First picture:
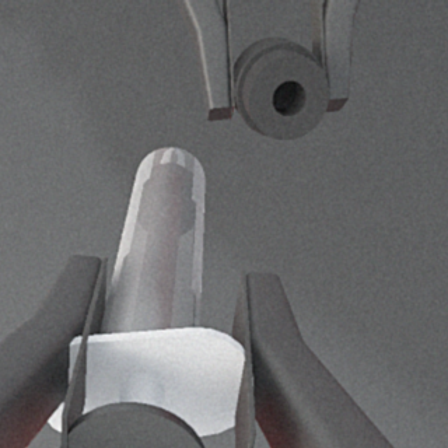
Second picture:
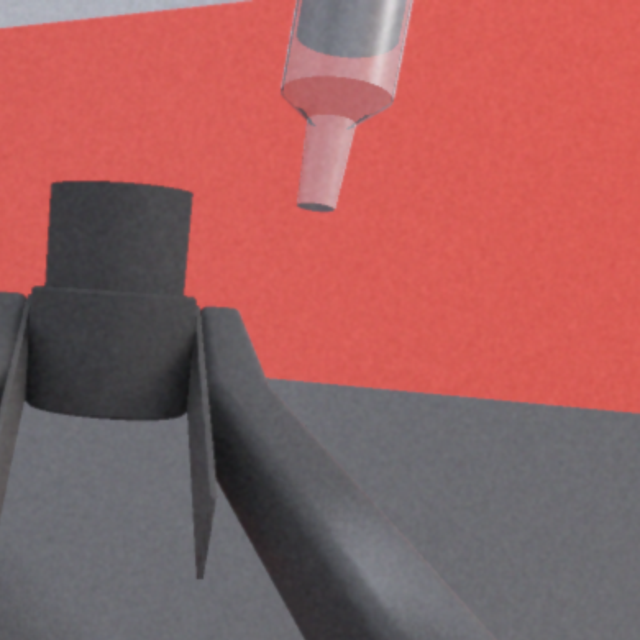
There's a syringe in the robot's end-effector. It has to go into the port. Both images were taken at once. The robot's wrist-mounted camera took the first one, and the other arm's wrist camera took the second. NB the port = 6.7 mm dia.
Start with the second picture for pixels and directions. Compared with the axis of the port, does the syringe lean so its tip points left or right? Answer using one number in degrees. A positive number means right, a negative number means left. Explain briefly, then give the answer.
Tip at (315, 207)
20 mm back along its center line: (347, 36)
If it were straight, that would be at (336, 28)
The difference has a component of 13.4 px right
At about 8.71 px/mm, that's 13.4 / 8.71 = 1.5 mm
Its rear end leans asin(1.5 / 20) = 4° that way, so its tip points left
Answer: -4
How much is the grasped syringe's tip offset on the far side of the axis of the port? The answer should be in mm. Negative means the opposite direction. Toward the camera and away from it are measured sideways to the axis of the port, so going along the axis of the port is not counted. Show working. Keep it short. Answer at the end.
The second picture: tip at (315, 207), port at (121, 189)
The first picture: tip at (173, 159), port at (289, 98)
Let g be the gap along the axis, d the offset away from the second picture's camera, and s the offset to the right in the second picture
s ≈ 22.4 mm
In the second picture it looks -0.5 mm out along the axis: 1.0 g - 0.1 d + 0.01 s = -0.5
In the first picture it looks 23.0 mm across the axis (down is positive): 0.82 d + 0.58 s = 23.0
Solving: g = 0.5 mm, d = 12.2 mm
Answer: 12.2
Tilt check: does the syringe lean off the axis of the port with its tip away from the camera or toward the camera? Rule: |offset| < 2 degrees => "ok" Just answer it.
Toward
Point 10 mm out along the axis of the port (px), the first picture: (297, 106)
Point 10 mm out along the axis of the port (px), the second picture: (129, 93)
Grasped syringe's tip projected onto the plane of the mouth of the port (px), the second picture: (315, 211)
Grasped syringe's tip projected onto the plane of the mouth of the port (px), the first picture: (173, 159)
